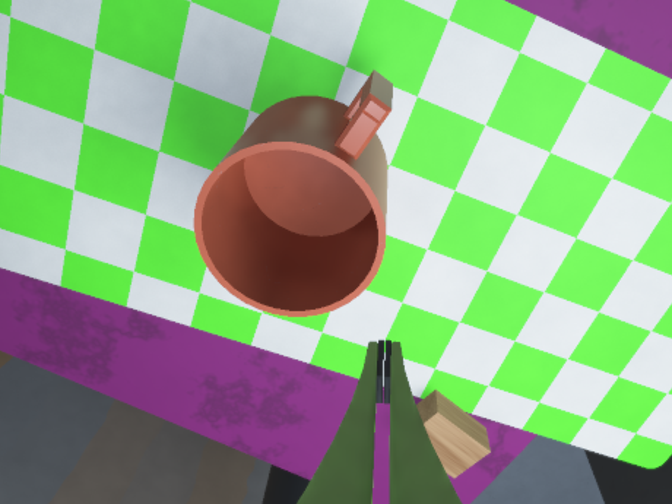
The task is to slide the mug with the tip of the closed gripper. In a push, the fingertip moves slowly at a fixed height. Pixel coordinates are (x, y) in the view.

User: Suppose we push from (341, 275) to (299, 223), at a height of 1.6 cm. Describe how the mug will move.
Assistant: It slides, and turns clockwise by about 25° (seen from above).
